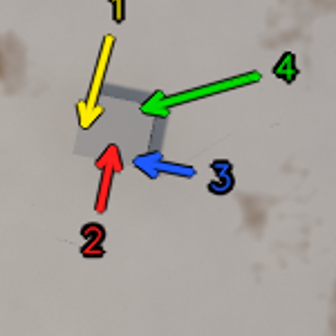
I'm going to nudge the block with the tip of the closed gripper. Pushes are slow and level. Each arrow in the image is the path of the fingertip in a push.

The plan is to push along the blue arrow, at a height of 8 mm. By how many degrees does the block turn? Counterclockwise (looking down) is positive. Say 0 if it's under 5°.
-24
